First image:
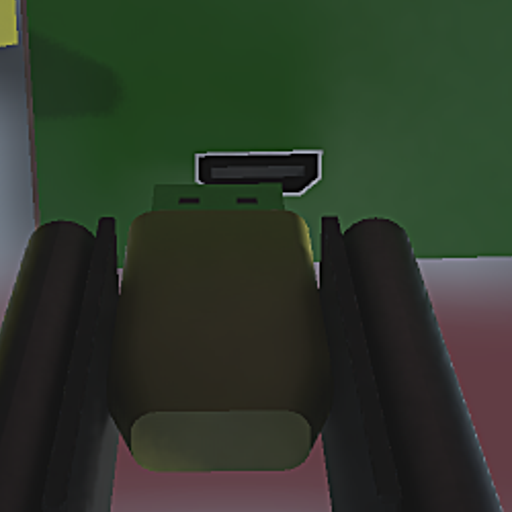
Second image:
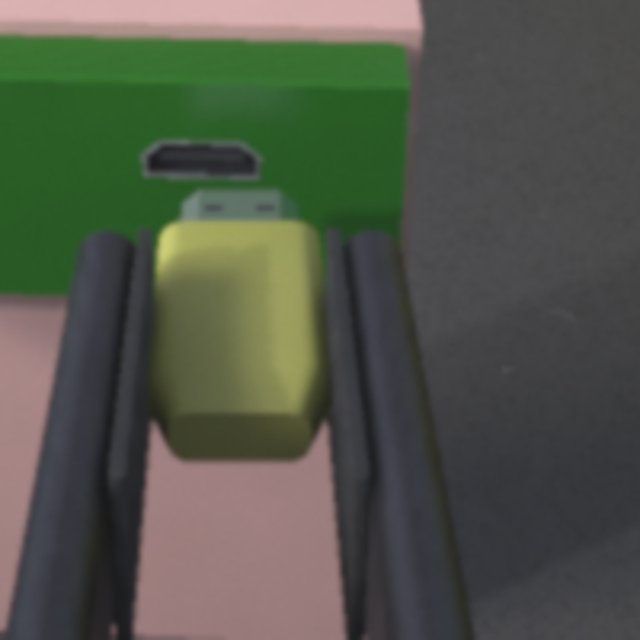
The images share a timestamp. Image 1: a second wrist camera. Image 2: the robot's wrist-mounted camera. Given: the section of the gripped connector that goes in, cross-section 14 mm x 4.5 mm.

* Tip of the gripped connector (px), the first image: (217, 201)
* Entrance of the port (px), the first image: (258, 174)
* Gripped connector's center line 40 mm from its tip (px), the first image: (220, 437)
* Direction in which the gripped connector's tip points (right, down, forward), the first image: [-0.01, -0.41, 0.91]
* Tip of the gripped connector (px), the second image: (239, 205)
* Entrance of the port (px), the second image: (201, 159)
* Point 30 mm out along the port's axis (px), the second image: (182, 328)
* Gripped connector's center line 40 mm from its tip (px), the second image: (239, 434)
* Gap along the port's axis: 8.9 mm
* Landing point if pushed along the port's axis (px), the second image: (242, 160)
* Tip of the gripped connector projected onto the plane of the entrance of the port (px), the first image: (214, 175)

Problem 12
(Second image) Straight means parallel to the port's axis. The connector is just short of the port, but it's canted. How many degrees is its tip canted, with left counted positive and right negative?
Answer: +2°

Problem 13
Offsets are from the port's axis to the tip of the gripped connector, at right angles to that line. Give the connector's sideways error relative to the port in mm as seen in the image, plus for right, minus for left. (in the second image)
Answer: +5.3 mm

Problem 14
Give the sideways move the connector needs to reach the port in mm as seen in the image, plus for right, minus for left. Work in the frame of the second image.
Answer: -5.3 mm

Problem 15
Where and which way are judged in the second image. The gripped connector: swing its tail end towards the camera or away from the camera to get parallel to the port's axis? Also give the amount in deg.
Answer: Away, 7°

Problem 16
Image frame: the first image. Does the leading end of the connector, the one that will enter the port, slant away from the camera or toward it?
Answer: toward
